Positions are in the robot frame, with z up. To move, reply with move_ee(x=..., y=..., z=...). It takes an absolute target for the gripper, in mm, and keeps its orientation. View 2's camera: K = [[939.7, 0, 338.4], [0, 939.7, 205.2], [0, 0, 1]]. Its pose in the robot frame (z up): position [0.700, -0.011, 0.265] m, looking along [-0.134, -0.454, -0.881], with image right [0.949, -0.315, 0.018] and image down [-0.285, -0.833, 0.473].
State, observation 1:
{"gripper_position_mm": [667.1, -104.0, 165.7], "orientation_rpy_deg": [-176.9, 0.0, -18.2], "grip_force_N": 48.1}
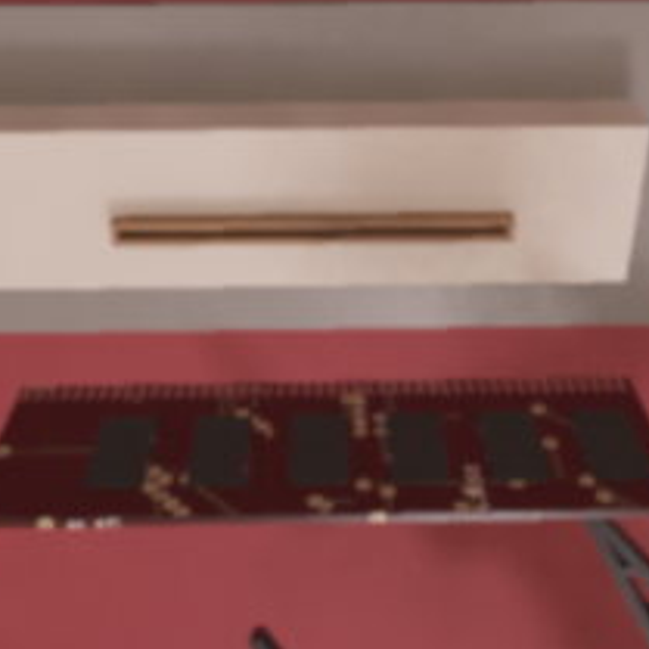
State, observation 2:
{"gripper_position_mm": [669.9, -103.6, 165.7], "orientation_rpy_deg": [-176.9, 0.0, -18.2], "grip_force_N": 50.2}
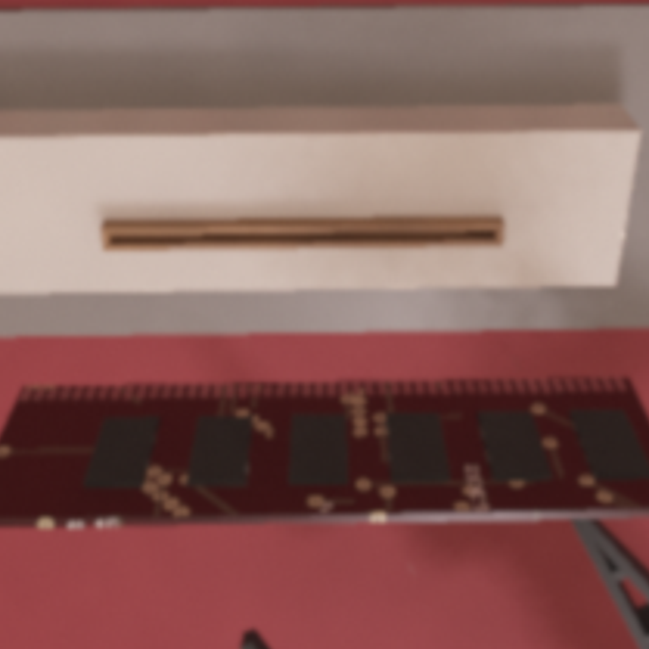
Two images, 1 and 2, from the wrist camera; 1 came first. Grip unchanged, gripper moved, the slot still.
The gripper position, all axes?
[669.9, -103.6, 165.7]
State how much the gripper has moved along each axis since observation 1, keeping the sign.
[2.8, 0.4, 0.0]
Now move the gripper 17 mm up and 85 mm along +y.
move_ee(x=669.9, y=-18.6, z=182.7)
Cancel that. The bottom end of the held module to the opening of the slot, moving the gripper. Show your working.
Now at [669.9, -103.6, 165.7]
Move by [-12.6, -20.3, -86.9]
x: 669.9 - 12.6 = 657.3
y: -103.6 - 20.3 = -123.9
z: 165.7 - 86.9 = 78.8
Final answer: move_ee(x=657.3, y=-123.9, z=78.8)
